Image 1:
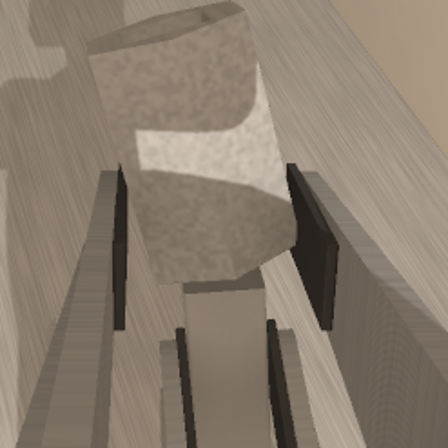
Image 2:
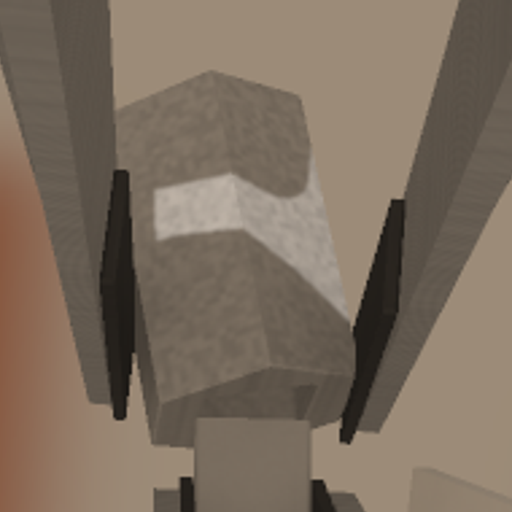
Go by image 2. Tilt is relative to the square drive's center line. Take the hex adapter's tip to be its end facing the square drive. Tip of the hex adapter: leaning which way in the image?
Right

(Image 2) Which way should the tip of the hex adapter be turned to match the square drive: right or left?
Left

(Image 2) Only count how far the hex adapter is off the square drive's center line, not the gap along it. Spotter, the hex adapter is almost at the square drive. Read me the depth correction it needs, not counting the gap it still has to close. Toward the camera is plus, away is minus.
+1.7 mm

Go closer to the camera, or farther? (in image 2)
Closer.
